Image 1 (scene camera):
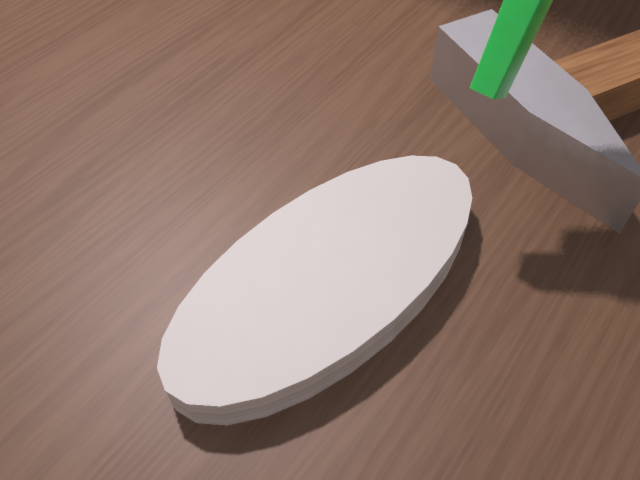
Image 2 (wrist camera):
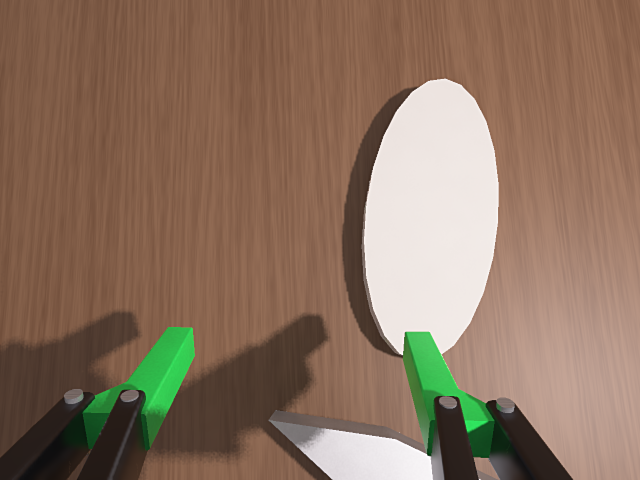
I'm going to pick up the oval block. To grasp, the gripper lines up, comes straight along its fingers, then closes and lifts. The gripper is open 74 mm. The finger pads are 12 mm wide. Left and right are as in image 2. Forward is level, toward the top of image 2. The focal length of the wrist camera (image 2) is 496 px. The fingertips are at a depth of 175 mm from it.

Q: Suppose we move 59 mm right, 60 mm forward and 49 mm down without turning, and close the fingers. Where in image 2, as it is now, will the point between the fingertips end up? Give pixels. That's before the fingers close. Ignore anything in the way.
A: (430, 213)

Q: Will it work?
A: Yes
